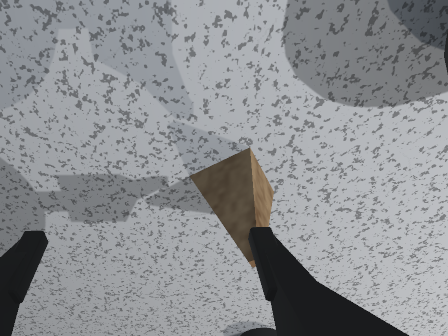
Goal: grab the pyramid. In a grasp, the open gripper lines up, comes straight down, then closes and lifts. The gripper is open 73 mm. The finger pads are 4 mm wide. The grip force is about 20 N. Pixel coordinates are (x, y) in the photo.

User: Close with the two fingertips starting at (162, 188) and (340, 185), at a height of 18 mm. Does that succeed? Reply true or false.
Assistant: false
